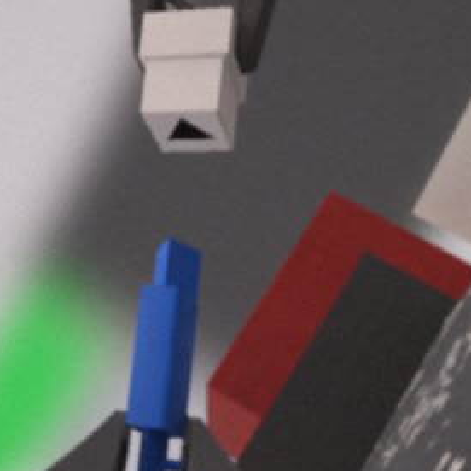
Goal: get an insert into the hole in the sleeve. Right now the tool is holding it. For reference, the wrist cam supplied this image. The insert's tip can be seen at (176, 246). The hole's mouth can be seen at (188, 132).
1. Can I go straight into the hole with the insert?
Yes. It's lined up and straight, so slide it straight in.

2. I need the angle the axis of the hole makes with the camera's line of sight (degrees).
63

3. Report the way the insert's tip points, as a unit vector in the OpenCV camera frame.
[0.11, -0.97, 0.24]

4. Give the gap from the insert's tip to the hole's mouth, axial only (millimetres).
27

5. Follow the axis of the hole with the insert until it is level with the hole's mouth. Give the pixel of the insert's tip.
(188, 132)
